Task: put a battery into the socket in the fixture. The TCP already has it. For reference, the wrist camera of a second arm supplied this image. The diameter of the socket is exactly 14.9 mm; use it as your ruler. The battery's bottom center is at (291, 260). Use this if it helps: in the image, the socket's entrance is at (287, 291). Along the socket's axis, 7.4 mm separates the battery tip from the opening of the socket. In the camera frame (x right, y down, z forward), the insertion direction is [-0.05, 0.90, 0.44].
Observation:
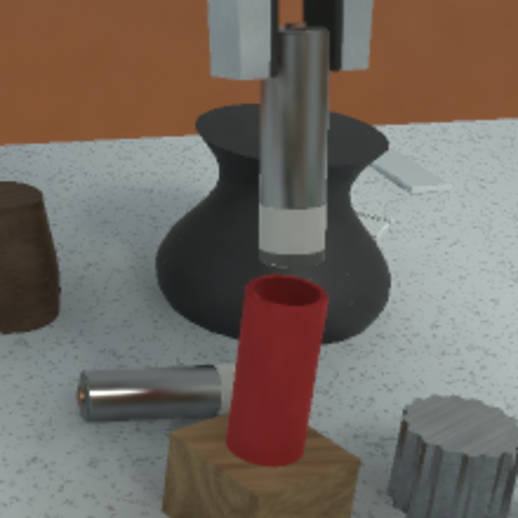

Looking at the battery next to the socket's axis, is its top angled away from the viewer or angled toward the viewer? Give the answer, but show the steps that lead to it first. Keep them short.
If it were straight, the battery would be seen about 67° from end-on
It's seen about 76° from end-on
Its top leans 76 - 67 = 9° away from the viewer, so its bottom points toward the viewer
Answer: Away
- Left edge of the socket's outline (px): (253, 286)
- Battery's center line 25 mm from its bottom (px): (293, 147)
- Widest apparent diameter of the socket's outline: 68 px
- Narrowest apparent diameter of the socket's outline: 27 px
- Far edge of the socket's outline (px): (289, 277)
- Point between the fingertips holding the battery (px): (290, 72)
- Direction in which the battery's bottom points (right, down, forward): [0.03, 0.96, 0.27]
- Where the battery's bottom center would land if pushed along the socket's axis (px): (287, 290)
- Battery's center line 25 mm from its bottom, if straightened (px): (307, 152)
